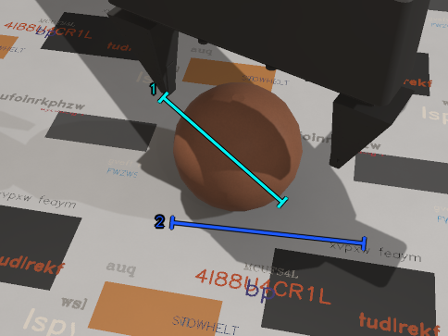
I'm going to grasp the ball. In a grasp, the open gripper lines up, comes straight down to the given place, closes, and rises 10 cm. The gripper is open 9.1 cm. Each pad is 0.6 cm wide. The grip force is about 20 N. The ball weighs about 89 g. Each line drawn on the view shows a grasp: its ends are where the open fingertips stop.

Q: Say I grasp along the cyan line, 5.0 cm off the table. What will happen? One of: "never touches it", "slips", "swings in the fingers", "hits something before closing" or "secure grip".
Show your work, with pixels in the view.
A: Open fingertips: (163, 97) and (282, 202)
Way in: clear.
The fingers overlap it by 1.2 cm from their tips.
They meet a corner or a slope.
That's too steep for friction to hold.
Answer: slips
